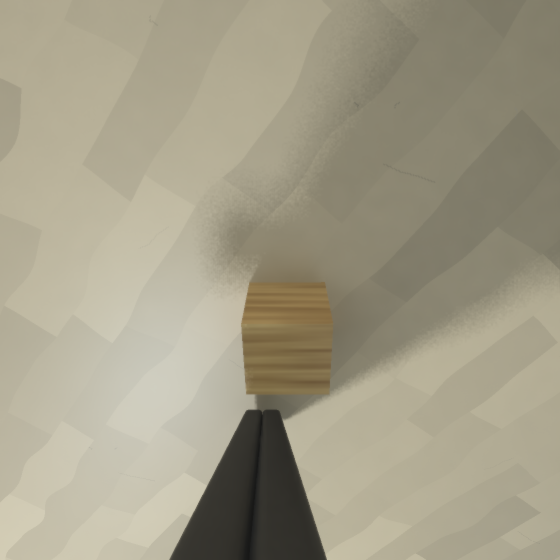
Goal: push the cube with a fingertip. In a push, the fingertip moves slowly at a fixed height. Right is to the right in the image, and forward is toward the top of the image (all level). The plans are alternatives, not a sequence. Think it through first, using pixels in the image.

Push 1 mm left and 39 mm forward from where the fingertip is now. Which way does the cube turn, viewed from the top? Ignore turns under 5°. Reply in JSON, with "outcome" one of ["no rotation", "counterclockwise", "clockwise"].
Center of mass: [287, 335]
Path: [263, 424] to [259, 343]
Looking along the push, its line passes 10 mm left of the center of mass.
Pushing on the left turns it clockwise.
Answer: {"outcome": "clockwise"}

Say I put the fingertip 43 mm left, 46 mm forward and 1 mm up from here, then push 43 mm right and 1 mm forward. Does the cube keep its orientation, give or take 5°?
Center of mass: [287, 335]
Path: [132, 327] to [260, 326]
The line of the push goes through the center of mass.
That leaves almost no lever to turn it.
Answer: Yes.

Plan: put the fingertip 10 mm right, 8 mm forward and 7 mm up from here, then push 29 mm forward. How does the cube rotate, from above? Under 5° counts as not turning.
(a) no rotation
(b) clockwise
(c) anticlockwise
Center of mass: [287, 335]
Path: [288, 424] to [287, 358]
The line of the push goes through the center of mass.
That leaves almost no lever to turn it.
Answer: a

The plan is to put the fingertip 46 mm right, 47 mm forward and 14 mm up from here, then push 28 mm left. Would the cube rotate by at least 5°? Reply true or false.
Center of mass: [287, 335]
Path: [411, 350] to [319, 351]
The line of the push goes through the center of mass.
That leaves almost no lever to turn it.
Answer: false

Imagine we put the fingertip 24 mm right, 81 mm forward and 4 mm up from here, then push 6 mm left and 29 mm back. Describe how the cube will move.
Center of mass: [287, 335]
Path: [341, 231] to [317, 318]
Looking along the push, its line passes 9 mm left of the center of mass.
Pushing on the left turns it clockwise.
Answer: It slides, and turns clockwise by about 30° (seen from above).

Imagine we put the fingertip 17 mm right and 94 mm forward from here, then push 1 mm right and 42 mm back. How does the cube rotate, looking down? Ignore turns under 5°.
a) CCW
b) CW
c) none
Center of mass: [287, 335]
Path: [317, 183] to [313, 309]
Looking along the push, its line passes 9 mm left of the center of mass.
Pushing on the left turns it clockwise.
Answer: b

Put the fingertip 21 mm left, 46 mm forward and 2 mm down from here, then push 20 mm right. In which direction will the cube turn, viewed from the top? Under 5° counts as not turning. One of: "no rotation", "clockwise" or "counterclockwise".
Center of mass: [287, 335]
Path: [201, 321] to [258, 321]
The line of the push goes through the center of mass.
That leaves almost no lever to turn it.
Answer: no rotation

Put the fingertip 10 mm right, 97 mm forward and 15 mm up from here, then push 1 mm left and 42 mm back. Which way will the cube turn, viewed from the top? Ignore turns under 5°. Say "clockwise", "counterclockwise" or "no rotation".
Center of mass: [287, 335]
Path: [291, 181] to [287, 327]
The line of the push goes through the center of mass.
That leaves almost no lever to turn it.
Answer: no rotation
